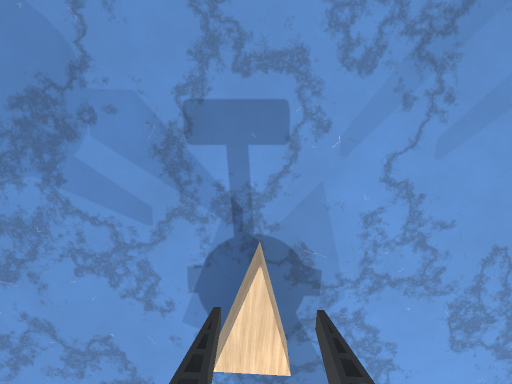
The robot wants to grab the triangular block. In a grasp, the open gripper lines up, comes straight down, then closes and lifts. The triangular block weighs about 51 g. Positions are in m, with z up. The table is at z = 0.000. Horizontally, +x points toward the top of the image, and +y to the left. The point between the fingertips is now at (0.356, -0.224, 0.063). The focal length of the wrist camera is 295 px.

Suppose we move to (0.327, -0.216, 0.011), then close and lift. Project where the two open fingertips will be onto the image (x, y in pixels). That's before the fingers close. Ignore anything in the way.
(218, 304) and (289, 306)

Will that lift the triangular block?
Yes
